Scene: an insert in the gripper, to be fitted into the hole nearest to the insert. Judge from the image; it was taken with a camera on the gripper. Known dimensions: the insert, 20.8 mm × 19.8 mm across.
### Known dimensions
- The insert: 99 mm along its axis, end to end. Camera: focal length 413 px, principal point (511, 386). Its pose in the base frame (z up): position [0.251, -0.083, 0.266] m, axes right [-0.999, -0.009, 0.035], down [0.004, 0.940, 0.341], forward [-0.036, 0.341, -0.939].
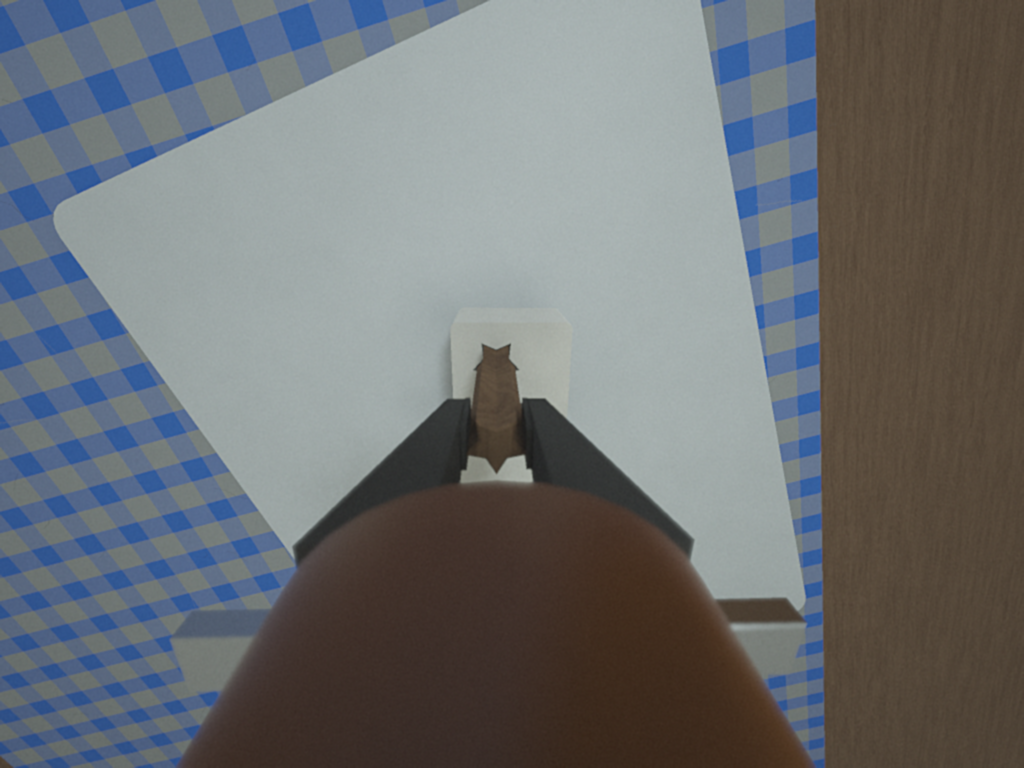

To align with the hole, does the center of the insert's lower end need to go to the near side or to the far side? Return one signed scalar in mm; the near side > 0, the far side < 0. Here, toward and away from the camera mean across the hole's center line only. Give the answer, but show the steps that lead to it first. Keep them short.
Leading end at (496, 360), hole at (496, 362)
Gap along the axis ≈ 0.2 mm
Pushed straight in, it lands at (496, 360)
Its miss has a component of 2.1 px to the near side
Scale that way ≈ 1.75 px/mm
Offset = 2.1 / 1.75 = 1.2 mm
Final answer: -1.2
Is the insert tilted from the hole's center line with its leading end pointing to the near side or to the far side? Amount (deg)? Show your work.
If it were straight, the insert would be seen about 16° from end-on
It's seen about 16° from end-on
Its tail end leans 16 - 16 = 0°
Final answer: 0°
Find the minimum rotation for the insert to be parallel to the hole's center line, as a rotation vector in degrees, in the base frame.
[0, 0, 0]
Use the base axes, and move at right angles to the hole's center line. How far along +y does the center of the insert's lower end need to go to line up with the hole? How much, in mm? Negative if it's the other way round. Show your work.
Move right ≈ 0.0 mm, along [-1.00, 0.00, 0.00]
Move to the far side ≈ 1.2 mm, along [0.00, 1.00, 0.00]
y: 0.0 × 0.0 + 1.2 × 1.0 = 1.2 mm
Final answer: 1.2
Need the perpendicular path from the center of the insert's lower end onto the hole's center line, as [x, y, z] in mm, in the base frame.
[0.0, 1.2, 0.0]
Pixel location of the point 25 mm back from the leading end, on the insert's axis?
(496, 374)
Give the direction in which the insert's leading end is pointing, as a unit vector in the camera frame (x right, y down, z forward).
[-0.04, -0.34, 0.94]
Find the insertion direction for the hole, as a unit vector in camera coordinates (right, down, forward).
[-0.04, -0.34, 0.94]
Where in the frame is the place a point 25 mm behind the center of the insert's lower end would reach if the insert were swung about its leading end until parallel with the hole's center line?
(496, 375)
